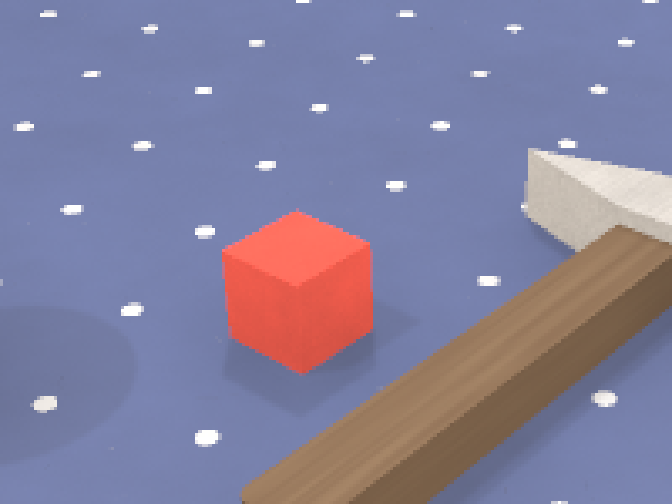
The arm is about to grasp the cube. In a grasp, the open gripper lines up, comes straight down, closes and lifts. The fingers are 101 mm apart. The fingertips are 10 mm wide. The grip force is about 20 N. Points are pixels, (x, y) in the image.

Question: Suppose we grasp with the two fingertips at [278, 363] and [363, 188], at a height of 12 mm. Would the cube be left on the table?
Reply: No.
